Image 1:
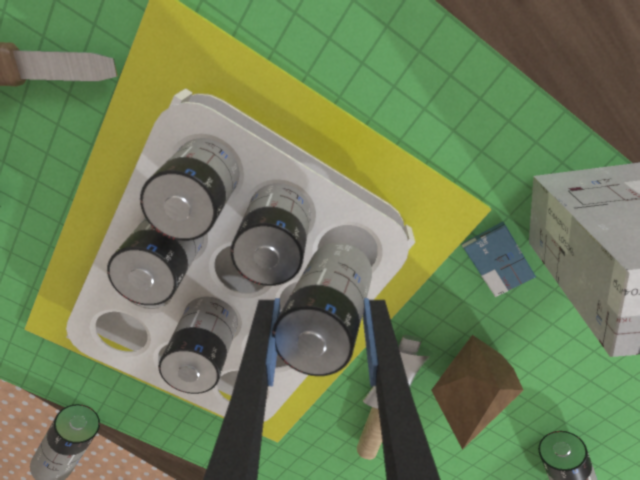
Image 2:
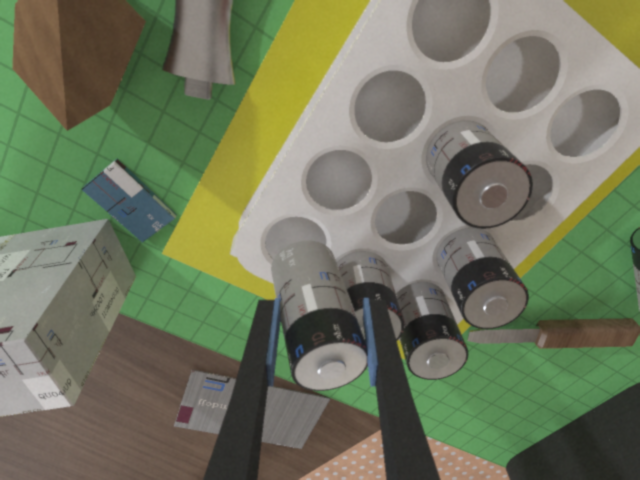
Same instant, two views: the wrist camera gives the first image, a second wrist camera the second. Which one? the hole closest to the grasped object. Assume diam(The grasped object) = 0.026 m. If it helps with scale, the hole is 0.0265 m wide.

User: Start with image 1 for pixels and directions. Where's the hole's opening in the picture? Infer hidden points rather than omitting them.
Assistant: (347, 252)
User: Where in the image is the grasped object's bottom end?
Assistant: (340, 271)
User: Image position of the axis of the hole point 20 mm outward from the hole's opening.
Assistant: (347, 278)
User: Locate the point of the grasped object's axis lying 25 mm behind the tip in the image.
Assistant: (328, 302)
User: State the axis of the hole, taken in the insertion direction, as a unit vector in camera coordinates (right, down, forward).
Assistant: [0.05, -0.49, 0.87]
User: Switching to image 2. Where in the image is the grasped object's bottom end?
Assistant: (303, 265)
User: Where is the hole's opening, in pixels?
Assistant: (296, 244)
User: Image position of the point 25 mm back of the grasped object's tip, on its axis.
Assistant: (315, 310)
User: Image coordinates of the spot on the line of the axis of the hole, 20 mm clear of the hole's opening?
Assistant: (296, 272)
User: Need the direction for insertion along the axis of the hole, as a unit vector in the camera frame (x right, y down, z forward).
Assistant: [-0.05, -0.55, 0.83]
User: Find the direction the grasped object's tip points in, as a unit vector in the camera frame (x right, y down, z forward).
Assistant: [-0.21, -0.62, 0.76]
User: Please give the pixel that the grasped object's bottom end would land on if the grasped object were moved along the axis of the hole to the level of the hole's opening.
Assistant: (302, 244)
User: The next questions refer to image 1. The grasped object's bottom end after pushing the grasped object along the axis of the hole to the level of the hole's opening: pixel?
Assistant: (340, 252)
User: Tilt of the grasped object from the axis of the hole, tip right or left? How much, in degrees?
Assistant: 9° right
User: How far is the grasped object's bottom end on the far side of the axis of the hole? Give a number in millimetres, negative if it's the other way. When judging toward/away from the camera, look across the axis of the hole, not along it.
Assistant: -0.2
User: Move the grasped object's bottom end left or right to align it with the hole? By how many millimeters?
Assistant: 2.8 mm right
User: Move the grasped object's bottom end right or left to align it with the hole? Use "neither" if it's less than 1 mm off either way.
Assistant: right
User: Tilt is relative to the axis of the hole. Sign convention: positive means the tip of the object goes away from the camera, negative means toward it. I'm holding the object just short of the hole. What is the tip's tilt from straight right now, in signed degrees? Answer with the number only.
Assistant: 6
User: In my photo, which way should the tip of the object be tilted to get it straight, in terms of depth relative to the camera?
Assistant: Toward the camera
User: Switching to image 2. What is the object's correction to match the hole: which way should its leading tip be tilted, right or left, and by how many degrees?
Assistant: Right, 9 degrees
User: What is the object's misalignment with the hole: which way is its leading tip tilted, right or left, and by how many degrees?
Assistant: Left, 9 degrees
